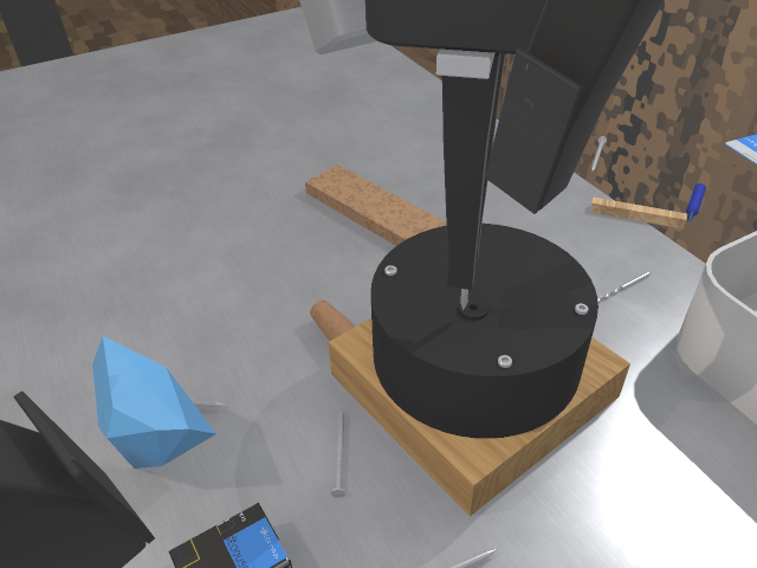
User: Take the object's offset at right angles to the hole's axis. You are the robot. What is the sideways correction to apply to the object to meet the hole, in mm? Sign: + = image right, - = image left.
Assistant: +4.6 mm
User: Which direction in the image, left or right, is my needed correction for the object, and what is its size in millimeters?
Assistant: Right, 4.6 mm
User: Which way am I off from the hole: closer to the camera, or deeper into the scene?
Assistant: Closer to the camera.
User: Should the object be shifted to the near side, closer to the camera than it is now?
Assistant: No
